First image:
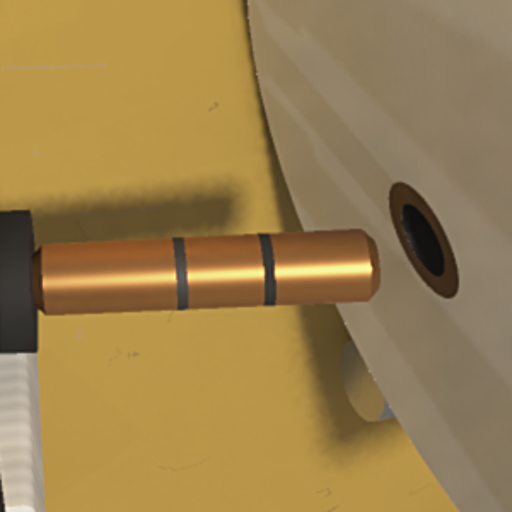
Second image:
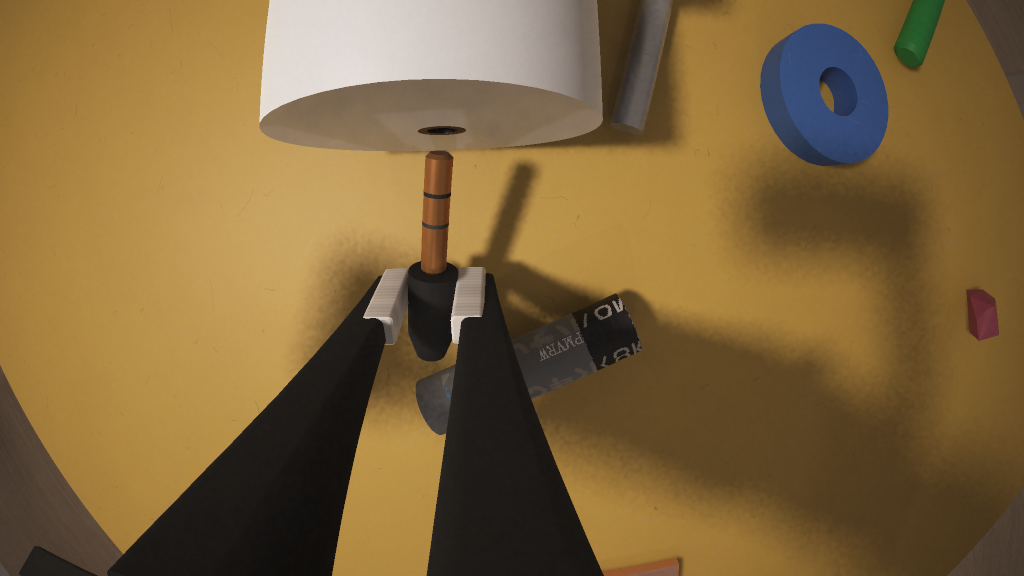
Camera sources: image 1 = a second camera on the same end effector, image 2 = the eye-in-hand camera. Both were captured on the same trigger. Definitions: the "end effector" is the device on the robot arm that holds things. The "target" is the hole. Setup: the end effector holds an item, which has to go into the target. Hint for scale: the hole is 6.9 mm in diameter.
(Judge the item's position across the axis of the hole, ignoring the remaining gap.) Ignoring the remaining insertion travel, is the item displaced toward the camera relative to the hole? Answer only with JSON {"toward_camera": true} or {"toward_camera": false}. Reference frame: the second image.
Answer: {"toward_camera": true}
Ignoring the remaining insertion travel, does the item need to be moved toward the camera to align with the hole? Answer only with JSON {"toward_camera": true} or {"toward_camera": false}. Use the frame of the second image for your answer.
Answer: {"toward_camera": false}
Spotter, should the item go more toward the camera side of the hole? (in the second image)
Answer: No
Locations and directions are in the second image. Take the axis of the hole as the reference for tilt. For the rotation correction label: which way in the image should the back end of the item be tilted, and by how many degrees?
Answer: Right, 4°
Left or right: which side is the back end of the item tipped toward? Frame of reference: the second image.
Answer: Left
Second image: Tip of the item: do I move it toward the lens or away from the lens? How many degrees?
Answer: Away from the lens, 21°
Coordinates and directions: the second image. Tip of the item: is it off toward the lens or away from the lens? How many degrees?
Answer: Toward the lens, 21°
